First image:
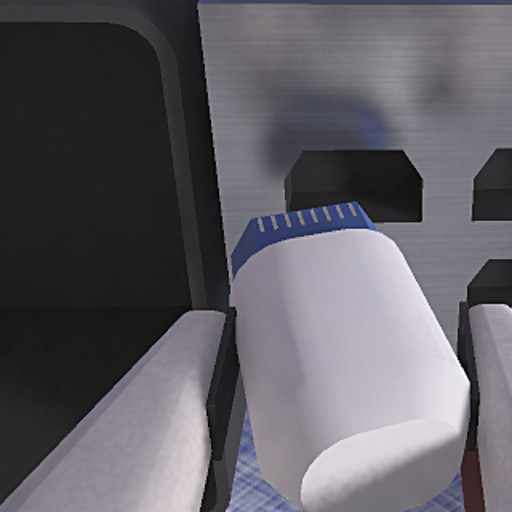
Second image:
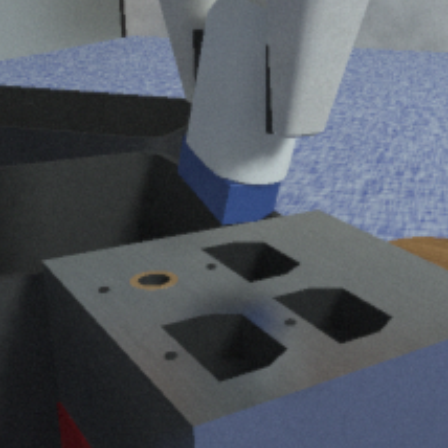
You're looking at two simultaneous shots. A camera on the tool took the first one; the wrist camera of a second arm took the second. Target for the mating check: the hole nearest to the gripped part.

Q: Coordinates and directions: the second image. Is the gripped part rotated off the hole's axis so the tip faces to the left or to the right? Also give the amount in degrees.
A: 11.5° left
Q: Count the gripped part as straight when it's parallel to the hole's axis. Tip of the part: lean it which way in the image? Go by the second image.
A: Right
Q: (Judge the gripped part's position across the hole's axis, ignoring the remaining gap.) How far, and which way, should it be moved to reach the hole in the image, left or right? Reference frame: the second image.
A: 5.0 mm right
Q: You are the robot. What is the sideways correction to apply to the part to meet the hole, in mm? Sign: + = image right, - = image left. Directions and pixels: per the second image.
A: +5.0 mm
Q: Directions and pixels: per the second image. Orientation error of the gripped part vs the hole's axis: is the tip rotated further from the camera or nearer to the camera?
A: Further
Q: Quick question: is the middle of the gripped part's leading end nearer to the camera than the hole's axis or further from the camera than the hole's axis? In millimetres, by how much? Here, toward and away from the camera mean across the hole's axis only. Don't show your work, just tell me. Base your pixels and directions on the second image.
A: 4.7 mm further
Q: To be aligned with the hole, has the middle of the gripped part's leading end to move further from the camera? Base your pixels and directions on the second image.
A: No
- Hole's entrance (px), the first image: (354, 187)
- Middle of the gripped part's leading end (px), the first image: (306, 249)
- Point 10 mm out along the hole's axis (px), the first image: (352, 227)
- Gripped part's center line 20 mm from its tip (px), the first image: (338, 339)
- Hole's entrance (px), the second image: (253, 258)
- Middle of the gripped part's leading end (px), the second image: (228, 195)
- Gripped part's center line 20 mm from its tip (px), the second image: (246, 105)
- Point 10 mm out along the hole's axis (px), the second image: (253, 212)
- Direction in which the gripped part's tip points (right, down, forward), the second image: [-0.26, 0.82, 0.51]
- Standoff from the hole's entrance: 12.1 mm
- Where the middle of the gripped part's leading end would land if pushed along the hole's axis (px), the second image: (229, 250)
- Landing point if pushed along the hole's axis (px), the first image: (312, 199)
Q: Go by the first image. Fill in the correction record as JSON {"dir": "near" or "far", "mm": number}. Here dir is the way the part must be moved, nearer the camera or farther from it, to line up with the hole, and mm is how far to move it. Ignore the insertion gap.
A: {"dir": "near", "mm": 2.7}
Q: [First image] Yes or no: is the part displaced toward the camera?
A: No
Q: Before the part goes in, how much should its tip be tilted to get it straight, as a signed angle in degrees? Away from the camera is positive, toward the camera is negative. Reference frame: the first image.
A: -6.3°
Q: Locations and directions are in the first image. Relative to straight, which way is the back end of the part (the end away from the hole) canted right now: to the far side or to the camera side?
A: Camera side
